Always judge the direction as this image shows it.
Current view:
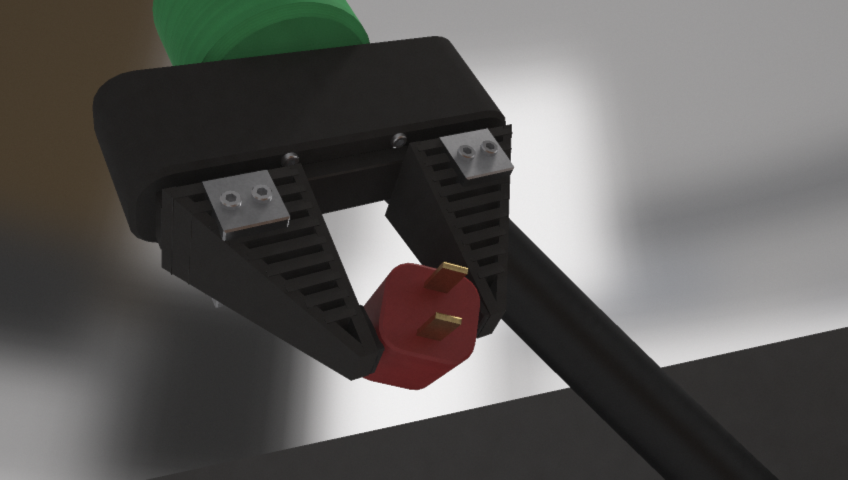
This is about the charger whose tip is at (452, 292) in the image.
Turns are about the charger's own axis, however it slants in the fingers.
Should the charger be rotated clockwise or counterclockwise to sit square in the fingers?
counterclockwise

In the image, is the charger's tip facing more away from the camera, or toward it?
toward
